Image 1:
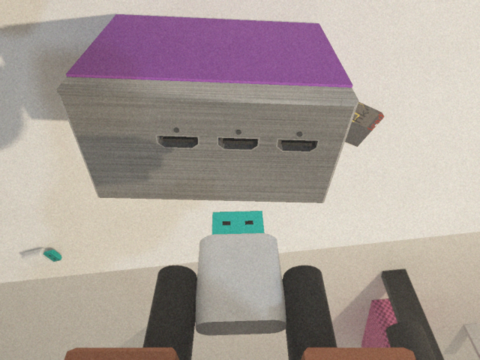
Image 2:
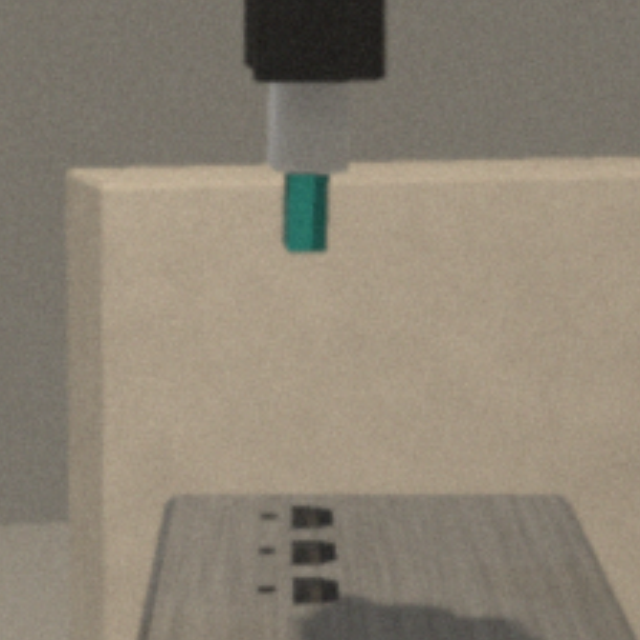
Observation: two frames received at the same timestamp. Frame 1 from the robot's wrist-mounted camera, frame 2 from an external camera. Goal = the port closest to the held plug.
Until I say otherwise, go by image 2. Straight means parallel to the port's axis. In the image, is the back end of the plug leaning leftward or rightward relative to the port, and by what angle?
Rightward, 2°
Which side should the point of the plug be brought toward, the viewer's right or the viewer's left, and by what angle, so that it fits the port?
The viewer's right, 2°
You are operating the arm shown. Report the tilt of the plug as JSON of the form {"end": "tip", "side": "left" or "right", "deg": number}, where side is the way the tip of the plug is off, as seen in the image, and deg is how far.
{"end": "tip", "side": "left", "deg": 2}
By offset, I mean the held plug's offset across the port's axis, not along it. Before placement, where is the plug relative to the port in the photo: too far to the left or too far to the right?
It's too far to the left.
